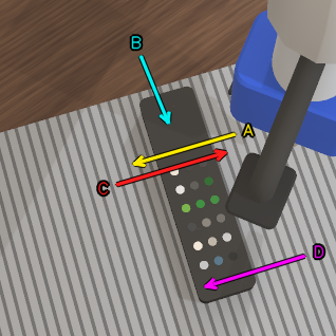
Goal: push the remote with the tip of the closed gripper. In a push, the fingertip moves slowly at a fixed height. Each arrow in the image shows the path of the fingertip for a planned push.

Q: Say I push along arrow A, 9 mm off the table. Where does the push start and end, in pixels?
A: From [234, 134] to [134, 163]

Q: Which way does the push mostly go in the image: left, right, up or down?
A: left

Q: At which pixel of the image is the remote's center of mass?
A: [196, 193]

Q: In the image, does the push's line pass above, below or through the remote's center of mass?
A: Above it

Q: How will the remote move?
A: It slides, and turns counterclockwise by about 40° (seen from above).
